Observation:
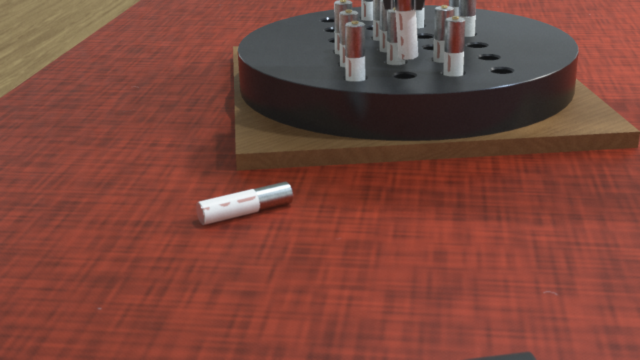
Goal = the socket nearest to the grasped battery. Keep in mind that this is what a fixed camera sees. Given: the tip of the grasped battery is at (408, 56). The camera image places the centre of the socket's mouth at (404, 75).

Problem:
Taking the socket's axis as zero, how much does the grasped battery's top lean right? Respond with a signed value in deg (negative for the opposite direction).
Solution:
-4.3
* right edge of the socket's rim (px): (415, 75)
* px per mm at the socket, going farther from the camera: 0.5
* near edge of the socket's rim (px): (404, 78)
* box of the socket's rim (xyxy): [393, 72, 415, 78]
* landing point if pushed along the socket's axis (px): (408, 75)
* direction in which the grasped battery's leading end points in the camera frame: [0.11, 0.86, 0.49]
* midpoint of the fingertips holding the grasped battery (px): (403, 8)
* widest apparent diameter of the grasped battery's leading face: 19 px
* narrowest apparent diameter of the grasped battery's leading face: 7 px
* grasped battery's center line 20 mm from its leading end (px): (406, 20)
